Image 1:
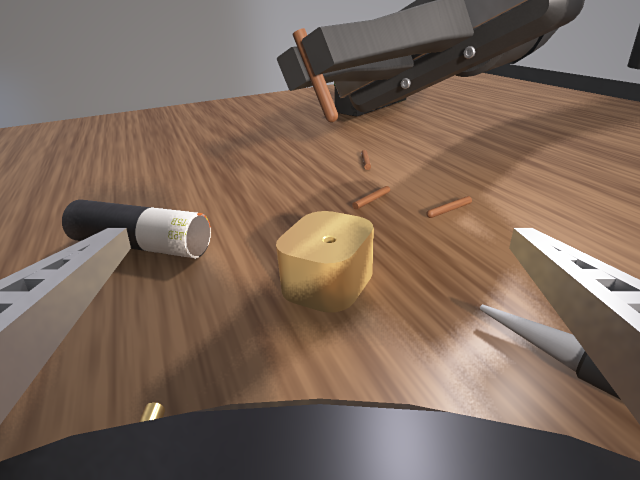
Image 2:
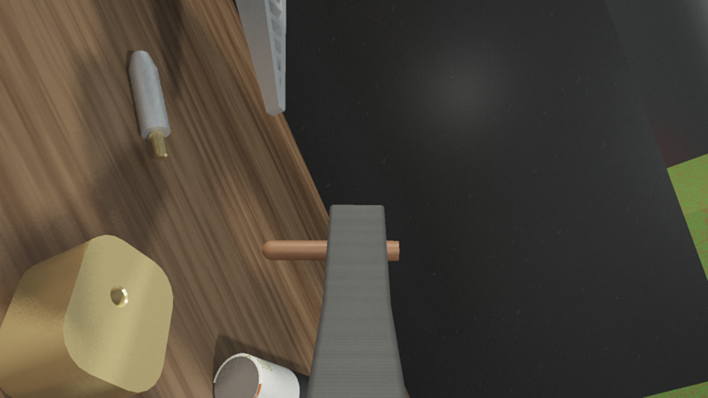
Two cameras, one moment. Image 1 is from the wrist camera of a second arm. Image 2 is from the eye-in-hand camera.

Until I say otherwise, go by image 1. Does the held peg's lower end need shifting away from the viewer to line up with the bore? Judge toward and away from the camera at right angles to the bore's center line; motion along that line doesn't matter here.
No

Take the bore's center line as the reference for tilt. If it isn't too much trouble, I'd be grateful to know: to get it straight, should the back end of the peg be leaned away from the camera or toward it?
Toward

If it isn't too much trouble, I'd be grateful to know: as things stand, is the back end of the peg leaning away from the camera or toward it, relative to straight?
Away

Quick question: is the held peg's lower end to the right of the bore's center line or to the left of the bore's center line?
Right

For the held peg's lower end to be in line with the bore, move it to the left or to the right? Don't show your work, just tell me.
Left

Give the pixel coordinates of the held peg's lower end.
(333, 121)

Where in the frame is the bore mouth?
(329, 239)

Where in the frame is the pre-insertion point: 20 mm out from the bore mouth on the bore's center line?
(327, 191)

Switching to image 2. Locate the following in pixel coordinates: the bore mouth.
(119, 296)

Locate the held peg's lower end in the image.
(262, 250)

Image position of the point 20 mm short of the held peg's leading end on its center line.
(351, 250)

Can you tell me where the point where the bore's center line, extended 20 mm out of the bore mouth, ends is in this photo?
(182, 270)

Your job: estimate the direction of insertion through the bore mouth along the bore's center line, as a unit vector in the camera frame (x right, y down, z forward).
[-0.89, 0.36, 0.27]

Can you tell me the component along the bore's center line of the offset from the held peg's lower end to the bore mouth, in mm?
44

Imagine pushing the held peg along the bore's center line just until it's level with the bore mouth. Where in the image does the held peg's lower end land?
(111, 309)

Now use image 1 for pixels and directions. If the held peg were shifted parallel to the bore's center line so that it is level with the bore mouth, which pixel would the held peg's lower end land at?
(337, 234)

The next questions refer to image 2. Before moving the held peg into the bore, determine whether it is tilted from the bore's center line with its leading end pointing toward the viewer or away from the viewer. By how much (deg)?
15° toward

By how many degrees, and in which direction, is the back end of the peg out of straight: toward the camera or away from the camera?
15°, away from the camera
